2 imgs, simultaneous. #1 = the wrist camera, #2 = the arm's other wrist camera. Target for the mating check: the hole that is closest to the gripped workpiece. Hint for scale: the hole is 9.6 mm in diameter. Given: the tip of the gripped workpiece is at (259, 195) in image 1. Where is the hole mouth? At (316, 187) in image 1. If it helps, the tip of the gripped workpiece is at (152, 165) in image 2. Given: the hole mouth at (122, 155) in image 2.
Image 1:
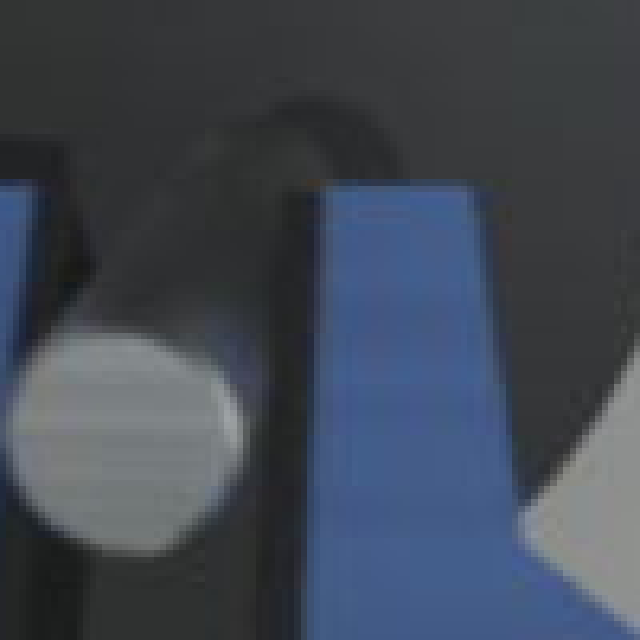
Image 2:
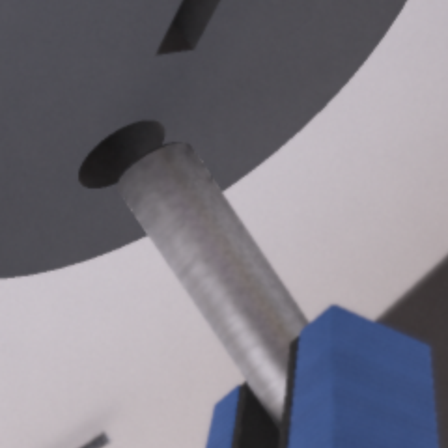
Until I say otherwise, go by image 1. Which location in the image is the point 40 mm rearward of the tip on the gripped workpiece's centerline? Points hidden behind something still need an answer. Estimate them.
(135, 412)
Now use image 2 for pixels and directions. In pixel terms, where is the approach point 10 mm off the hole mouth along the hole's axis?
(186, 236)
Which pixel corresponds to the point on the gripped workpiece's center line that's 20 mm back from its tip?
(271, 342)
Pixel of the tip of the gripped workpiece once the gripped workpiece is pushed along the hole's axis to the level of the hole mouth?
(131, 138)
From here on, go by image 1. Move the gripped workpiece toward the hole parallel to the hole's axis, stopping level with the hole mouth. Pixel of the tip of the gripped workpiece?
(272, 184)
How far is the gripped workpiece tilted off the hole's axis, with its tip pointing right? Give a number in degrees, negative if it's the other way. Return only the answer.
-6
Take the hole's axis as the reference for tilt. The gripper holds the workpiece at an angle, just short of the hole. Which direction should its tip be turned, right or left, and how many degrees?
Right, 6 degrees
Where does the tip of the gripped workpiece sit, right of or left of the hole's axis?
Left
